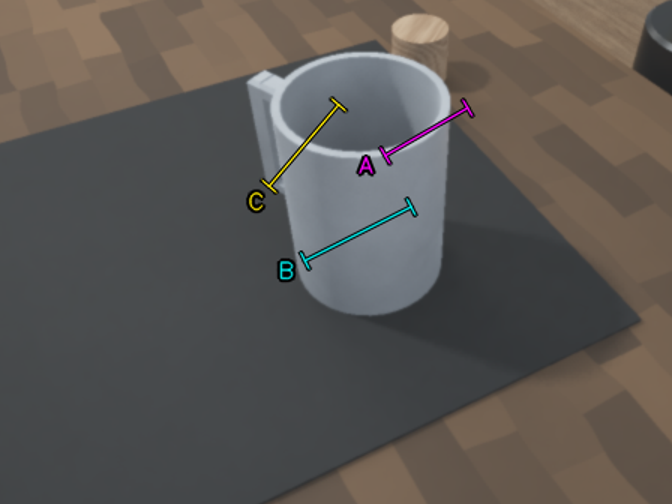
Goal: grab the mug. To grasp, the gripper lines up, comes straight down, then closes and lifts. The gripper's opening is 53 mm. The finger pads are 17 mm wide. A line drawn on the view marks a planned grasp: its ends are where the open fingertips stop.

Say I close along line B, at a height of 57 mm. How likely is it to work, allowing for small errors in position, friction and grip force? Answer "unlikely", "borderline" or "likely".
unlikely
